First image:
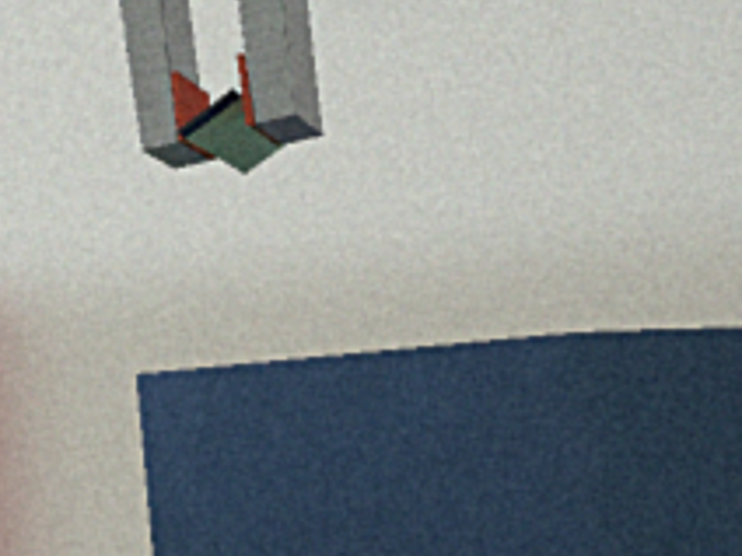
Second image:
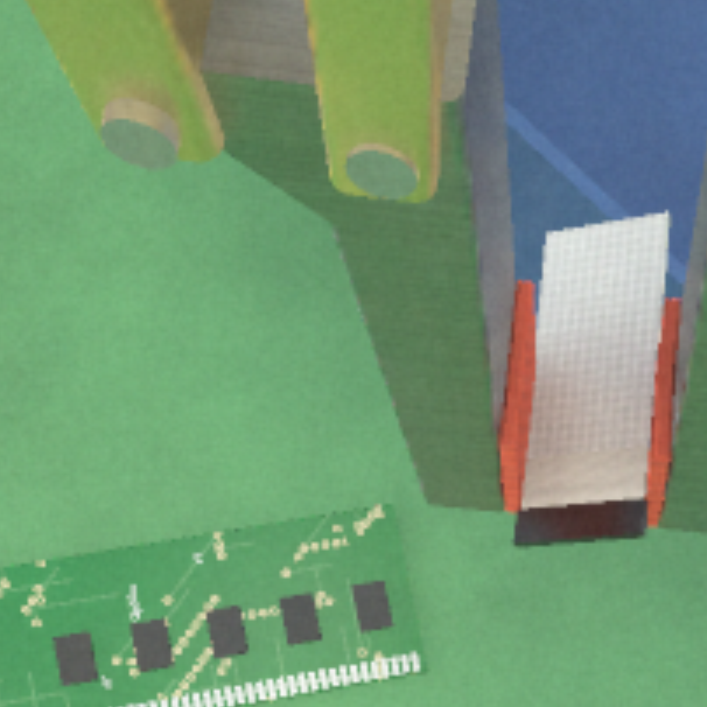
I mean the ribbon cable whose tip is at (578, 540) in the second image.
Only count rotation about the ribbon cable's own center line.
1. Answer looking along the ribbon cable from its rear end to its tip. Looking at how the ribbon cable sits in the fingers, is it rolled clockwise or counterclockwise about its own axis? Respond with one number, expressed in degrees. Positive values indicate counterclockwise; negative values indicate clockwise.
-25
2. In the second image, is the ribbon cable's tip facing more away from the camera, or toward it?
toward
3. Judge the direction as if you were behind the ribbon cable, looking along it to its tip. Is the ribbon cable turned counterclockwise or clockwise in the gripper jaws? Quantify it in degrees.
clockwise, 25 degrees
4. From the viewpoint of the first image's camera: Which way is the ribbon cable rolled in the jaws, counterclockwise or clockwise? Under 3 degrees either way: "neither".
counterclockwise
